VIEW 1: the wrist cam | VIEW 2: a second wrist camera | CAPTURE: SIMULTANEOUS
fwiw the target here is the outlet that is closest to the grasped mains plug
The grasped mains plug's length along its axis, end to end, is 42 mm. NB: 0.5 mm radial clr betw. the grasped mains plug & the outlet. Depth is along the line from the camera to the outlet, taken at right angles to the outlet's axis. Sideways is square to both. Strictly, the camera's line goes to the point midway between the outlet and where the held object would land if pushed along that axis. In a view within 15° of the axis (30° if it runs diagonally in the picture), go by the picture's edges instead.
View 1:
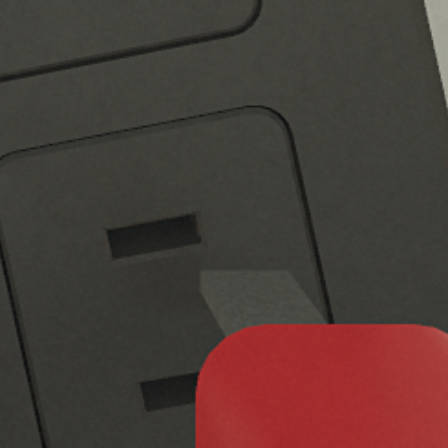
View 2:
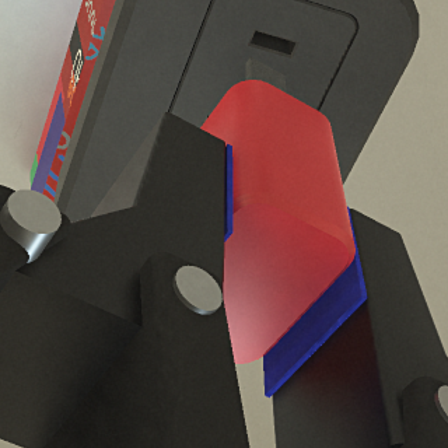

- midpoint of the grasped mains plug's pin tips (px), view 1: (242, 365)
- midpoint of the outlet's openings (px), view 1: (171, 315)
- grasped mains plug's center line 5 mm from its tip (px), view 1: (266, 409)
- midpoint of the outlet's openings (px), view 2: (259, 75)
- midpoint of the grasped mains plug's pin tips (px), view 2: (242, 97)
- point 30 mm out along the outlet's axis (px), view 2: (280, 188)
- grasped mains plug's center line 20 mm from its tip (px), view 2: (245, 174)
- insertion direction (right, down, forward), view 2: [-0.06, -0.50, 0.87]
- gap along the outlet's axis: 8.3 mm
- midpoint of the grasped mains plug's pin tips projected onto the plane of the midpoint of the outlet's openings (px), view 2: (239, 71)
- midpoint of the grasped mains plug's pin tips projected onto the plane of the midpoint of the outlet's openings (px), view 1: (214, 303)
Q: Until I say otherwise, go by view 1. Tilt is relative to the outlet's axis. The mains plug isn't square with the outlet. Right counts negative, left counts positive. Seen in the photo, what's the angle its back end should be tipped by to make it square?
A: 3°
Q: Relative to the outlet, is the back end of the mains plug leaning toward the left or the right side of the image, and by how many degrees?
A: Toward the right side, 3 degrees
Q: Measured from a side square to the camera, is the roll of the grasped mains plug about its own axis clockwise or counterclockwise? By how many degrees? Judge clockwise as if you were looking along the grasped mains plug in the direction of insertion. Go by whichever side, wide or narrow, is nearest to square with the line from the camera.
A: 29° clockwise
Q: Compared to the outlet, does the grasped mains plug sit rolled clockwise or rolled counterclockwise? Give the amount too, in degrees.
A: 12° clockwise
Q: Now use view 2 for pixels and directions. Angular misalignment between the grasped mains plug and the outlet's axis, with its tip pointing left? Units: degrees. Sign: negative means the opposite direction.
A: -3
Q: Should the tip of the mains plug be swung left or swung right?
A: It should be swung left.
